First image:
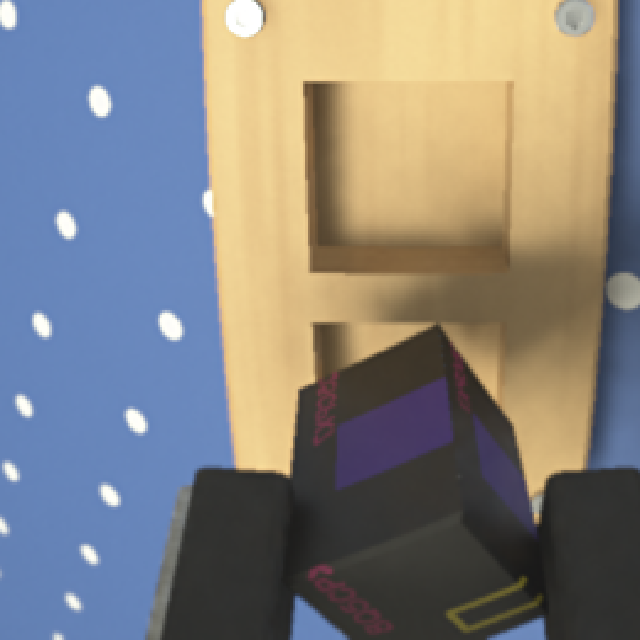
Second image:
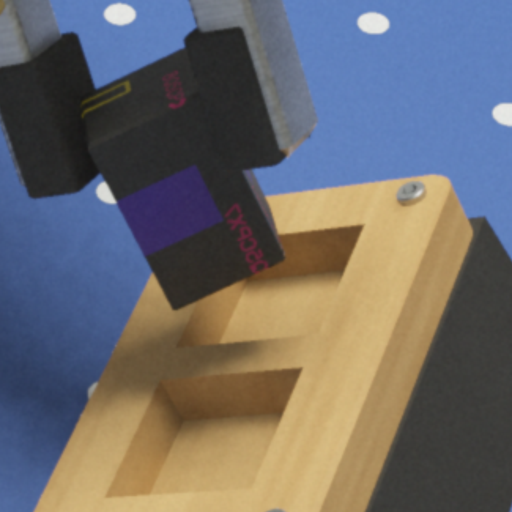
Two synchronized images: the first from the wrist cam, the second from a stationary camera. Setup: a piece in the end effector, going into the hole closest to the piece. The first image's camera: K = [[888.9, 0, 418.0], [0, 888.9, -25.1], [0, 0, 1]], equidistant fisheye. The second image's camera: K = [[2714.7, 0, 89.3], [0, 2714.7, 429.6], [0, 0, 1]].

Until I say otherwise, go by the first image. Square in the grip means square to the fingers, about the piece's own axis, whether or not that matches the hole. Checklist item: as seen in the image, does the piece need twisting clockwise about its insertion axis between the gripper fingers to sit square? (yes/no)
Yes

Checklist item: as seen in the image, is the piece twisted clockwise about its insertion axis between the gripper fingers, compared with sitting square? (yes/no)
No

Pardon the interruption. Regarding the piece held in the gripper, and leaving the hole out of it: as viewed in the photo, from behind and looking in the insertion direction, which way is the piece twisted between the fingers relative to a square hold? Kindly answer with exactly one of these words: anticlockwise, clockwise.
anticlockwise

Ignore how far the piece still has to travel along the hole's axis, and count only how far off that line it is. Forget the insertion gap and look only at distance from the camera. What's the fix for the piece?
Move it away from the camera.

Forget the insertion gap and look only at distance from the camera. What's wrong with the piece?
Too close to the camera.

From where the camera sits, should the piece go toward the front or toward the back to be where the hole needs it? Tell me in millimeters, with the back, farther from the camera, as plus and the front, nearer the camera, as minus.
+7.5 mm

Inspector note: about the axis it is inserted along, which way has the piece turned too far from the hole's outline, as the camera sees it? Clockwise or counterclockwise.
counterclockwise

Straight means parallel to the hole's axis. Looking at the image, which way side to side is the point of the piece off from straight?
Left

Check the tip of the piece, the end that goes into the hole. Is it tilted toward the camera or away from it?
Toward the camera
